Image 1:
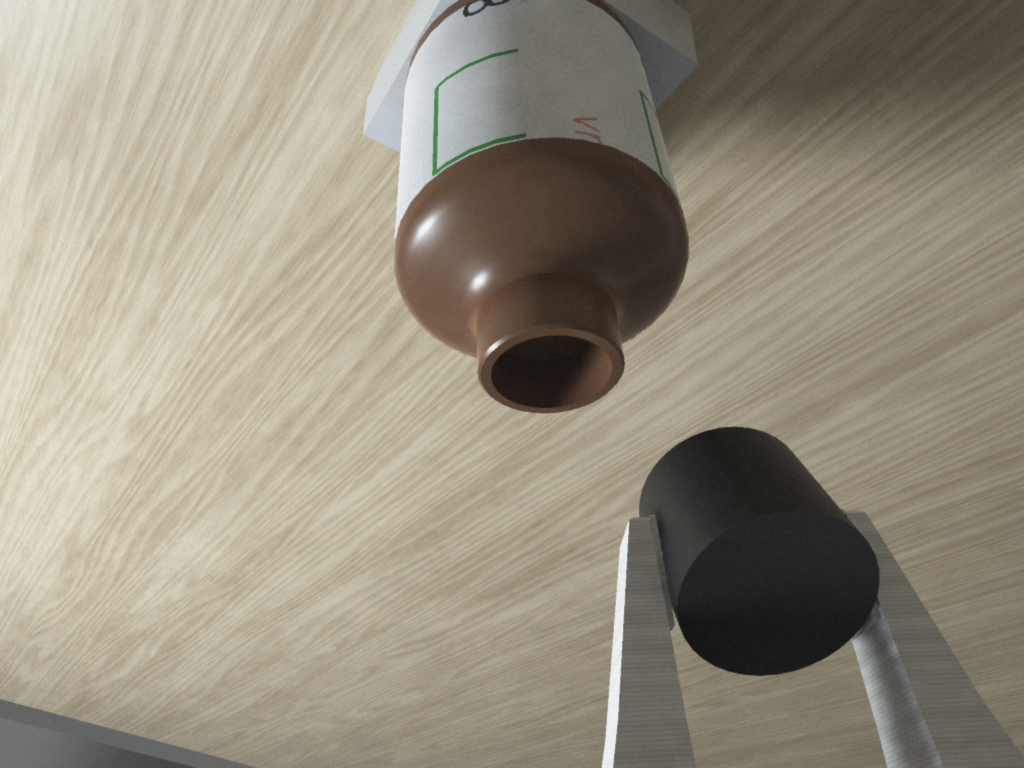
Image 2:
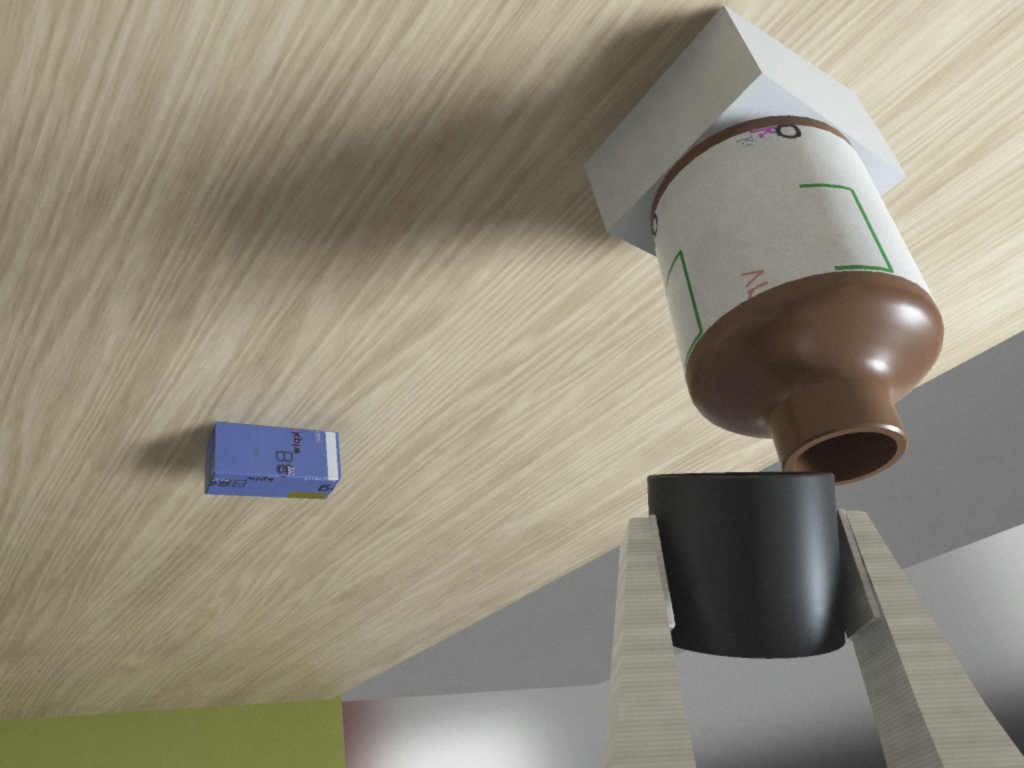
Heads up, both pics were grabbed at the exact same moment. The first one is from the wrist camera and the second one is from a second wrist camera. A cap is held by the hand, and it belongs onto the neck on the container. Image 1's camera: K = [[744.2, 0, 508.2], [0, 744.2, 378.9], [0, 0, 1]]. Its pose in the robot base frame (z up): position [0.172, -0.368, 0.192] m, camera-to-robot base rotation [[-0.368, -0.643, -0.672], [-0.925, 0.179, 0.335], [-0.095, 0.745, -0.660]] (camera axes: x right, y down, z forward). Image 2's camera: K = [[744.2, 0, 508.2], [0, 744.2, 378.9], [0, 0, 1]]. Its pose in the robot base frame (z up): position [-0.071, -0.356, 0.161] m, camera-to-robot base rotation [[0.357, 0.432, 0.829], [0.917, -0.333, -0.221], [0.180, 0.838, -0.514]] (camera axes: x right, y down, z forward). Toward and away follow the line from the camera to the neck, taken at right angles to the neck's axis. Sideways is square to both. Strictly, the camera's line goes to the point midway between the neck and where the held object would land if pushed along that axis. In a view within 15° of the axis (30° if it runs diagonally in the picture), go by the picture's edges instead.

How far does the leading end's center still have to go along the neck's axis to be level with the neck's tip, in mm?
14.1 mm
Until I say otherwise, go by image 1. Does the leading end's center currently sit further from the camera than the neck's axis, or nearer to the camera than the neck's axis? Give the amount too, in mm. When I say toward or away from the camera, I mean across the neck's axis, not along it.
Further, 27.4 mm
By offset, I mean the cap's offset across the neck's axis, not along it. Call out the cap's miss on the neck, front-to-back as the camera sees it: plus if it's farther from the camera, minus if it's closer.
+27.4 mm
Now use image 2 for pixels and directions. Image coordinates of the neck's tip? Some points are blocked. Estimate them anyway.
[844, 458]
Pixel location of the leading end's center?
[737, 473]
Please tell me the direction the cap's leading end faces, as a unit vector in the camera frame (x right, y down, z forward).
[-0.02, -0.99, 0.11]
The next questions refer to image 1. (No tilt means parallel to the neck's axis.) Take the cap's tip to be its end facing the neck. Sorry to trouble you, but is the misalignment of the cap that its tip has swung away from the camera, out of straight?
Yes
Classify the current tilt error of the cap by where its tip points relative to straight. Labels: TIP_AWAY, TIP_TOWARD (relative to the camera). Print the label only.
TIP_AWAY
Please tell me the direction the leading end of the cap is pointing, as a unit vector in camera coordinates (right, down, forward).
[-0.05, -0.39, 0.92]
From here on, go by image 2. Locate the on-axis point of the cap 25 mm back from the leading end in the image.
[745, 625]
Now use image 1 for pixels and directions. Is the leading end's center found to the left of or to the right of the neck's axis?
Right
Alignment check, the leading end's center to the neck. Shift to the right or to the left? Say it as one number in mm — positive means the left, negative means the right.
+25.0
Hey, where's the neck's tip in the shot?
[551, 374]
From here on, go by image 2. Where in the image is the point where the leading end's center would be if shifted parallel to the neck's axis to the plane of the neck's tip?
[719, 405]
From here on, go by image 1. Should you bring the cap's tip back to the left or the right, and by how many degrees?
The right, 7°
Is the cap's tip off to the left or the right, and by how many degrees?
The left, 7°
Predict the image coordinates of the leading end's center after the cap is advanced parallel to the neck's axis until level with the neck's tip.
[705, 434]
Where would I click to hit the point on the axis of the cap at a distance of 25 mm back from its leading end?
[774, 591]
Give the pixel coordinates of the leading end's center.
[721, 500]
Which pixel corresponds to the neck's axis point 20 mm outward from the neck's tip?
[561, 479]
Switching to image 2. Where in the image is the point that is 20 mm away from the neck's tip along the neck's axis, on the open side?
[877, 550]
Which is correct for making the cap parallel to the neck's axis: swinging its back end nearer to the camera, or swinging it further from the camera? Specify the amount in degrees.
Nearer, 28°
